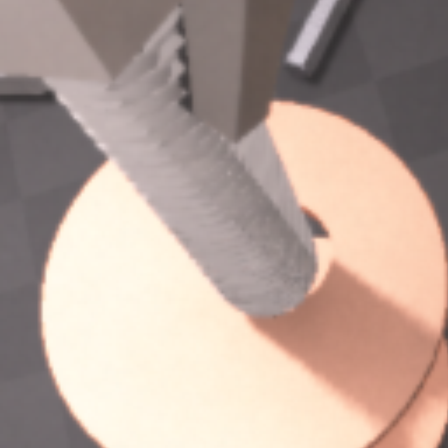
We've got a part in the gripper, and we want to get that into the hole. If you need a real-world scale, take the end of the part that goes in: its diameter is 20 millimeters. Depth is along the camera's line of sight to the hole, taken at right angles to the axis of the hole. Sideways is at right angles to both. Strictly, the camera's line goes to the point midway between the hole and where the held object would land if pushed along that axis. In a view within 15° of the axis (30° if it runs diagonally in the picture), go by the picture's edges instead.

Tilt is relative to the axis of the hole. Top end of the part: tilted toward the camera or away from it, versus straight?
Toward
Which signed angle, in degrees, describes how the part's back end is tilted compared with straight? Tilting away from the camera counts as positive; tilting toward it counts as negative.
-3°
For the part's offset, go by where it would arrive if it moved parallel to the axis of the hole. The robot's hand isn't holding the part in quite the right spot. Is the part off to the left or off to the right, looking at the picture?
It's off to the left.
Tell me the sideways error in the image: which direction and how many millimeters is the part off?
Left, 3 mm
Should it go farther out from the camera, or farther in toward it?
Farther out from the camera, 5 mm.
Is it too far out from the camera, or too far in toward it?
Too far in toward the camera, 5 mm.
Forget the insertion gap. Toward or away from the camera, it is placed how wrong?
Too much toward the camera
